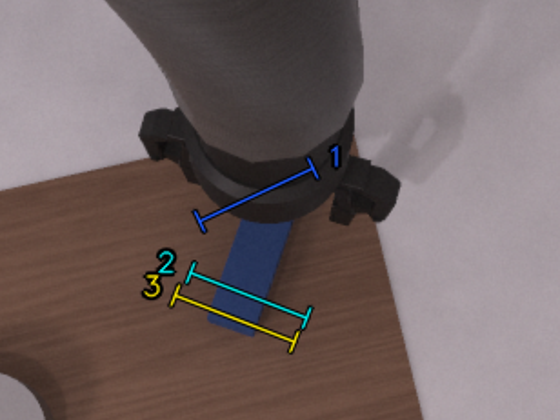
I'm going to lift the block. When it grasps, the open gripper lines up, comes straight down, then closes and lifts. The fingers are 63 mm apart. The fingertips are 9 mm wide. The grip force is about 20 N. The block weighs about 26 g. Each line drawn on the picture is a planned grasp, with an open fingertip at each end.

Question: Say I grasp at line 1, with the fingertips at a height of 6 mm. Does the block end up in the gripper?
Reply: No.
